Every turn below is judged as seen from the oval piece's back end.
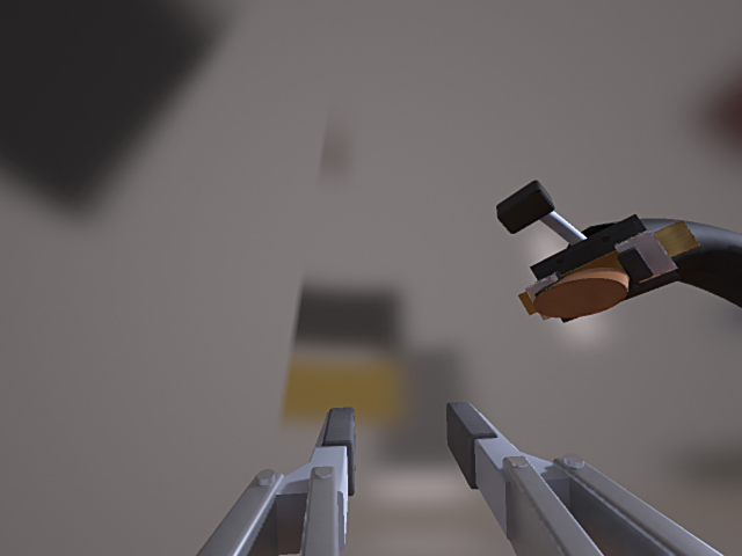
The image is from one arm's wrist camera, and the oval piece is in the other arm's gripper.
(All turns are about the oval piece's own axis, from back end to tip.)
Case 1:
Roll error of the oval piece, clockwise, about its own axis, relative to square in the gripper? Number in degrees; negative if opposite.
-12
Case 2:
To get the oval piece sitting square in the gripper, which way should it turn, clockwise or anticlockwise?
clockwise
